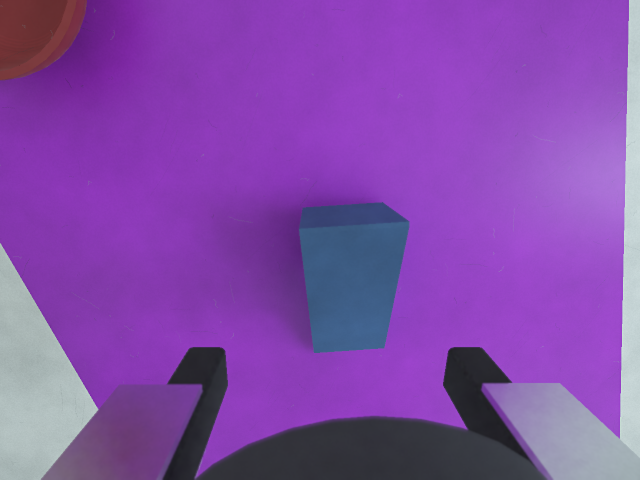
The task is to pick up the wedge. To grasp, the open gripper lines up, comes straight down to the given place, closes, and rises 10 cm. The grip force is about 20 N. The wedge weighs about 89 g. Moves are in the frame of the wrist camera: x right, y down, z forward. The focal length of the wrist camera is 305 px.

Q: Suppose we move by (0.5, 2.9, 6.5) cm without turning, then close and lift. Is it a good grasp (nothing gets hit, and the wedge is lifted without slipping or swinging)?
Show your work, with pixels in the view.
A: Open fingertips: (271, 368) and (407, 368)
Their height above the table: 1.3 cm
Way in: clear.
Between the pads: nothing. They close 0.7 cm short of it.
Answer: No.
